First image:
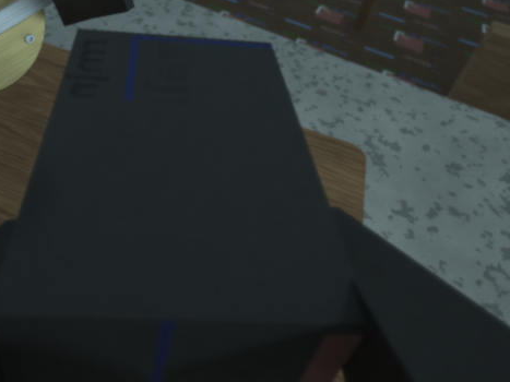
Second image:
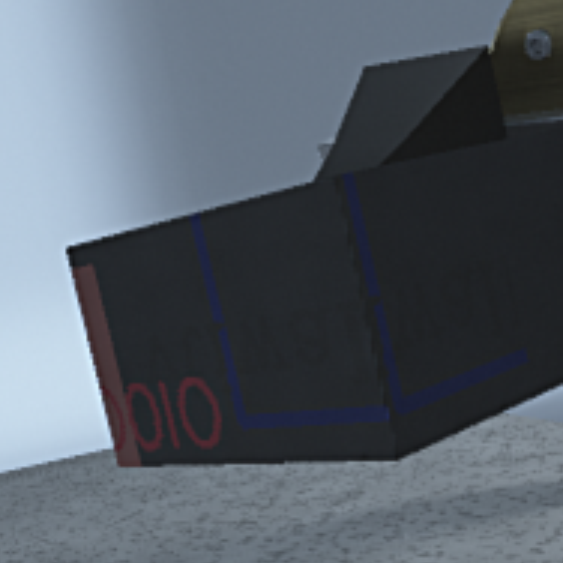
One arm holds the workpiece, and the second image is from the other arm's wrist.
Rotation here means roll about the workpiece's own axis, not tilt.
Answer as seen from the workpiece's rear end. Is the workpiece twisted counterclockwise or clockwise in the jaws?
clockwise
